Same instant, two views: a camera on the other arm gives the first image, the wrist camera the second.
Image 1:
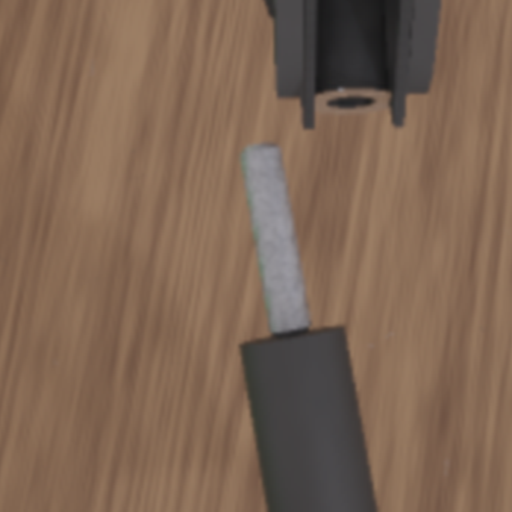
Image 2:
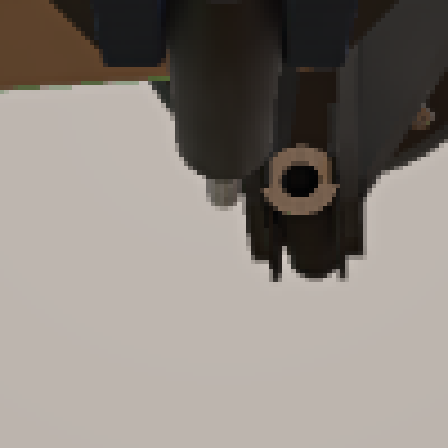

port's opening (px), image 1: [350, 101]
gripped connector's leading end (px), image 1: [258, 145]
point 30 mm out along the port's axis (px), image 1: [366, 434]
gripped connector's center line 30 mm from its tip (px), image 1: [314, 465]
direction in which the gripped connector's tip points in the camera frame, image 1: [-0.17, -0.98, 0.11]
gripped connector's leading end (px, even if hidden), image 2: [223, 193]
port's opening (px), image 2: [300, 180]
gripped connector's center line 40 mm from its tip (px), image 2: [223, 39]
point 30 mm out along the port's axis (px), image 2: [272, 42]
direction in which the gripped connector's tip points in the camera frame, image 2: [0.00, 0.41, 0.91]
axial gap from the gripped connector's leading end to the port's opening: 3 mm
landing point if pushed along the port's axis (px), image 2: [227, 205]
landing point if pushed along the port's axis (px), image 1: [257, 111]
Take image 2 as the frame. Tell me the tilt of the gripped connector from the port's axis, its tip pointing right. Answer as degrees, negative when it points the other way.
-6.5
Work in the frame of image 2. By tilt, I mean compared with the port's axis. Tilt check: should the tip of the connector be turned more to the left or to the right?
right
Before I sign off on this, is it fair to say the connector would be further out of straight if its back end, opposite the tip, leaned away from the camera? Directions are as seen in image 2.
No
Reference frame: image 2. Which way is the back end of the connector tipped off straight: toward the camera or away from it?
The back end is tipped toward the camera.
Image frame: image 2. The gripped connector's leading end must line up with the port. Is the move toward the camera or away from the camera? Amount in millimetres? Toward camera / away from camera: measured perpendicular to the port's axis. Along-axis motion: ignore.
away, 1 mm
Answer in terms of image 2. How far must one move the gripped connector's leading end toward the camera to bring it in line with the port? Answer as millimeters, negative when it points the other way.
-1
